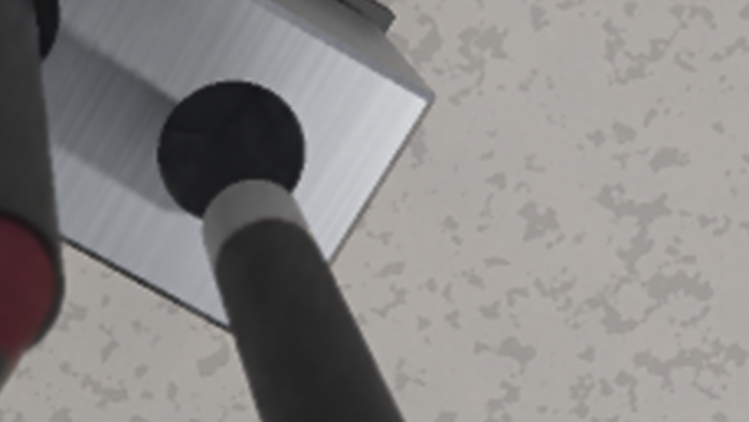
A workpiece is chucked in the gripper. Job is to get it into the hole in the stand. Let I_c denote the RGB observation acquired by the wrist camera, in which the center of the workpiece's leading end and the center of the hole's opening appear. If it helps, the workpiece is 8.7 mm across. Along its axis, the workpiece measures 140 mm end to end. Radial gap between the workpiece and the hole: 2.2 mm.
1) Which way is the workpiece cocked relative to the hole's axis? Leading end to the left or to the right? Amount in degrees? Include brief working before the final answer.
Leading end at [252, 227]
30 mm back along its center line: [294, 331]
If it were straight, that would be at [294, 331]
The difference has a component of 0.0 px to the left
At about 13.69 px/mm, that's 0.0 / 13.69 = 0.0 mm
Its rear end leans asin(0.0 / 30) = 0° that way
So: 0°
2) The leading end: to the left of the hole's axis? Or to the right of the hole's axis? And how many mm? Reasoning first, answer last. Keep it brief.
Leading end at [252, 227], hole at [231, 153]
Gap along the axis ≈ 9.3 mm
Pushed straight in, it lands at [241, 200]
Its miss has a component of 10.9 px to the right
Scale that way ≈ 11.38 px/mm
Offset = 10.9 / 11.38 = 1.0 mm
So: 1.0 mm right
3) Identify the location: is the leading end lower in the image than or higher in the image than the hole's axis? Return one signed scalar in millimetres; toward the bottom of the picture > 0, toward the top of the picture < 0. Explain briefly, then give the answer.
Leading end at [252, 227], hole at [231, 153]
Gap along the axis ≈ 9.3 mm
Pushed straight in, it lands at [241, 200]
Its miss has a component of 46.9 px toward the bottom of the picture
Scale that way ≈ 11.1 px/mm
Offset = 46.9 / 11.1 = 4.2 mm
So: 4.2
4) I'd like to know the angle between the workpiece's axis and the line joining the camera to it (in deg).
16
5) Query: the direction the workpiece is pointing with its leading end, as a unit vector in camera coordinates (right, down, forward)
[-0.01, -0.29, 0.96]
